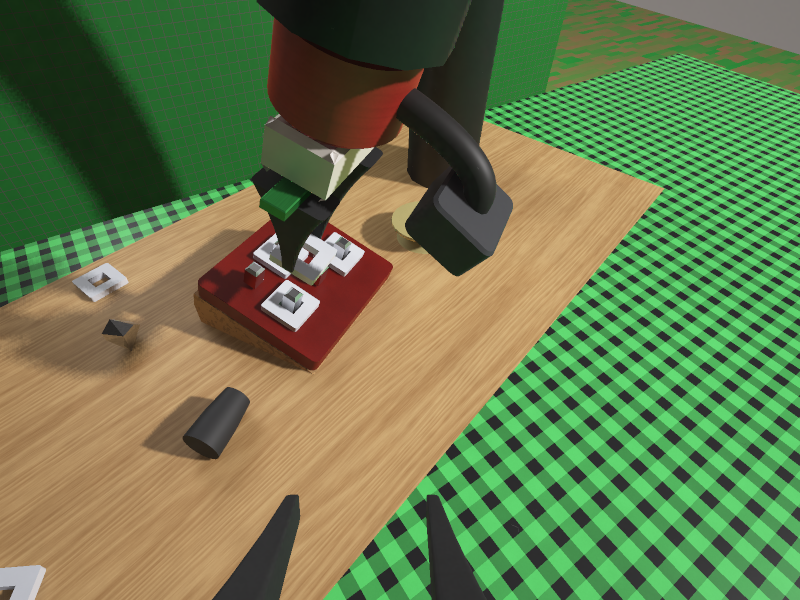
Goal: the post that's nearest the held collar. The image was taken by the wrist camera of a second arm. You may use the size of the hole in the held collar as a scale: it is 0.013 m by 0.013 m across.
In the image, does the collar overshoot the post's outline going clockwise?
No.
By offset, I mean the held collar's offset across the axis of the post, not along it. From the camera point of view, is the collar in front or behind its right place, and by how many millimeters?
In front, 4 mm
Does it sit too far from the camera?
No.
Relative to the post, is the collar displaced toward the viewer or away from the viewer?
Toward the viewer
